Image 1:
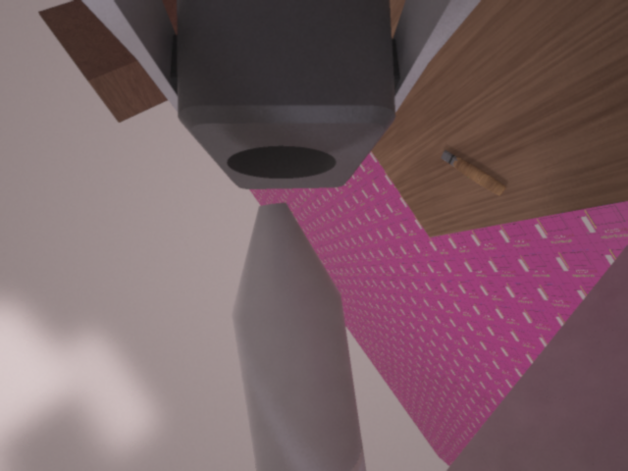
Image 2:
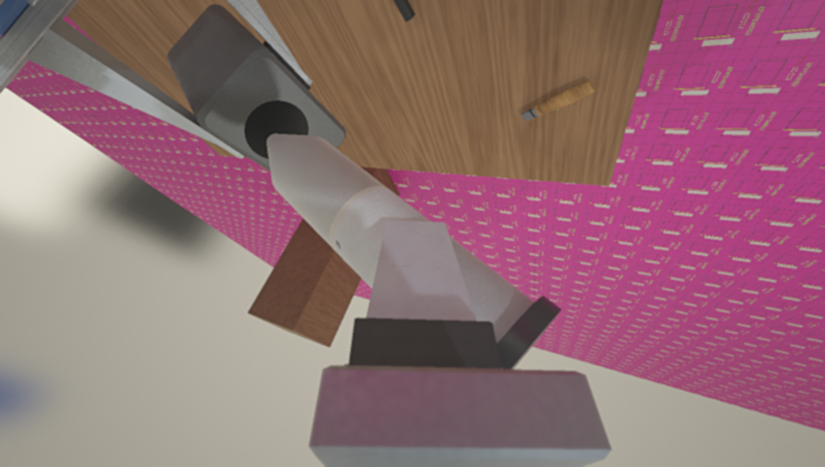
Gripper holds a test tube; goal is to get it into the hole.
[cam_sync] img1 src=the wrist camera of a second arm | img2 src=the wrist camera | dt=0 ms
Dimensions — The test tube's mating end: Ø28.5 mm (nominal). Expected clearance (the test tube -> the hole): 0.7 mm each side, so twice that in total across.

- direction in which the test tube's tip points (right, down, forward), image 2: [-0.68, -0.57, 0.46]
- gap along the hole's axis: 11.9 mm
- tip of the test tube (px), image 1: x=272, y=204
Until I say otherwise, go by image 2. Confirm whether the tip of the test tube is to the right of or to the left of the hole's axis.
left
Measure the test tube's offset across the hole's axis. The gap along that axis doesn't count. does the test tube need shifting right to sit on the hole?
yes
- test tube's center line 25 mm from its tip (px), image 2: x=304, y=168
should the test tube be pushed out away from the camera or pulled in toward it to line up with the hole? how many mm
pushed out away from the camera, 4.2 mm
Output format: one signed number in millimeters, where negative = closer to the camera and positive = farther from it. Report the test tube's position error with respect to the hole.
-4.2
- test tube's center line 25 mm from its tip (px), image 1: x=286, y=299
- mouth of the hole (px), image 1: x=282, y=165
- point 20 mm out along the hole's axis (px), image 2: x=294, y=152
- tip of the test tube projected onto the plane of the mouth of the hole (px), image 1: x=271, y=159
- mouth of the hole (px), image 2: x=278, y=131
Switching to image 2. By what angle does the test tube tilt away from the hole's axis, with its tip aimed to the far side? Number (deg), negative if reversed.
-3
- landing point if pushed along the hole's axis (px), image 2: x=265, y=129
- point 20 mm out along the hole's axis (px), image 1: x=284, y=236
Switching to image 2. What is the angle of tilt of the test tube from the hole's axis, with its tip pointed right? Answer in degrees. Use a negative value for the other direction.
-8
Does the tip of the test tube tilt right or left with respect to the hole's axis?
left
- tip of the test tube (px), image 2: x=274, y=141
